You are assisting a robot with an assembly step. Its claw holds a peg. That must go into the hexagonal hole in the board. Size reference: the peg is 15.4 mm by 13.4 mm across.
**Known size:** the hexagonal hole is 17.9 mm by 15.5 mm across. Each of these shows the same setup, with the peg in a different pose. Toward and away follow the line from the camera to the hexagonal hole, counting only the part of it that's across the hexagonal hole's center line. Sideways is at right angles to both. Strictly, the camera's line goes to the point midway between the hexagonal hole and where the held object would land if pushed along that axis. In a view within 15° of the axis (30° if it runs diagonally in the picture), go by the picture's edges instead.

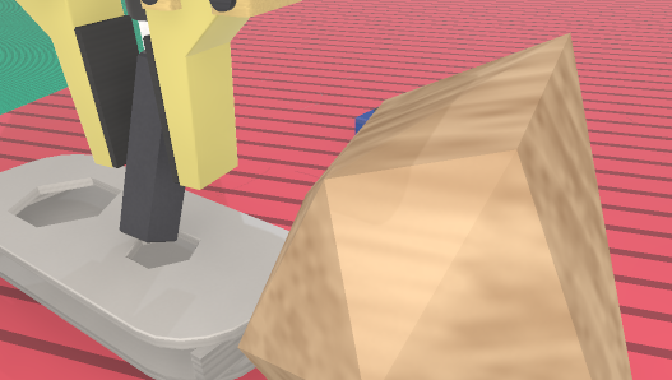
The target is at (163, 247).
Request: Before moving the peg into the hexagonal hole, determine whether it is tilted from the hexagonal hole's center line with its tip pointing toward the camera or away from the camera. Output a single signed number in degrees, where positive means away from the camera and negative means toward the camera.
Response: -5
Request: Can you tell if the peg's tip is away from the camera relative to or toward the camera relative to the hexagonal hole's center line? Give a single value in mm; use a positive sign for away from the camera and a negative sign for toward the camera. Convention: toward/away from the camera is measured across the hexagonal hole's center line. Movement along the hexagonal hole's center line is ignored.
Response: 4
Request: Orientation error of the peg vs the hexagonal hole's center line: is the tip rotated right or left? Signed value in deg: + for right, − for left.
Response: -19
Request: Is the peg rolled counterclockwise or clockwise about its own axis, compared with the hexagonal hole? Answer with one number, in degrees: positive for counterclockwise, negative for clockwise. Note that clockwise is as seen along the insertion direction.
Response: 17
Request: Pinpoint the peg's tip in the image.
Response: (149, 231)
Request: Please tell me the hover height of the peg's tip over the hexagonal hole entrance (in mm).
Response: 2 mm

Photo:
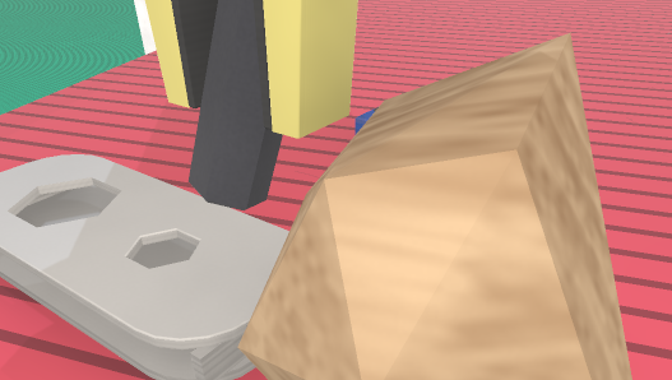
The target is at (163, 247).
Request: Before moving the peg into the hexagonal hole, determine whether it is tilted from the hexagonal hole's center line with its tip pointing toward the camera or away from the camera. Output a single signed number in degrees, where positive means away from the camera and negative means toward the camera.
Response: 0
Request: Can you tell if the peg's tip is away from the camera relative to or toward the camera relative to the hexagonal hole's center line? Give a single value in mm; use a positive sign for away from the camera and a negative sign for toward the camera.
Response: -21
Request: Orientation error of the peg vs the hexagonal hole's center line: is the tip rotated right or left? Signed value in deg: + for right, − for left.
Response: -18
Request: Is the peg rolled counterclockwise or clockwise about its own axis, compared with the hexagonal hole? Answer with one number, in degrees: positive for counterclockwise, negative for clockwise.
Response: -18
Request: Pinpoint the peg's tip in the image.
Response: (227, 194)
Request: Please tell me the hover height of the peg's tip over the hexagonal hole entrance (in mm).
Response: 22 mm
